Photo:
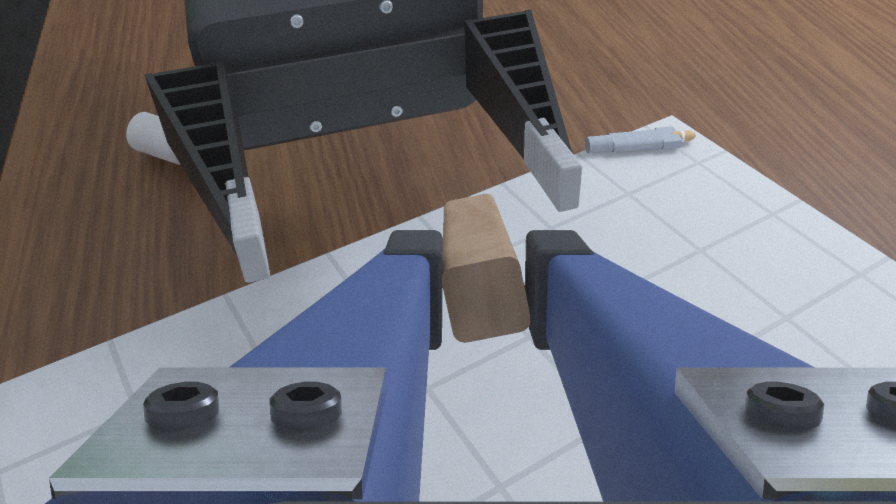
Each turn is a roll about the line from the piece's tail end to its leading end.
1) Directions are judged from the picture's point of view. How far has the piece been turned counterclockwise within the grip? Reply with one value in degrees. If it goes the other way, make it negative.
12

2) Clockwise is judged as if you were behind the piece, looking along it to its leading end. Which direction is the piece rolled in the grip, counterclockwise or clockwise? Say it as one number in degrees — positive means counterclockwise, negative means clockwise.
12

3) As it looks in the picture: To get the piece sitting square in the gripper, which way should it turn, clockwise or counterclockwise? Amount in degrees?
Clockwise, 12°

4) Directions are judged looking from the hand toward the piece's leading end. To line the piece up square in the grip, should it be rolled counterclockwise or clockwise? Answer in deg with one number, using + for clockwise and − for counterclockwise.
12
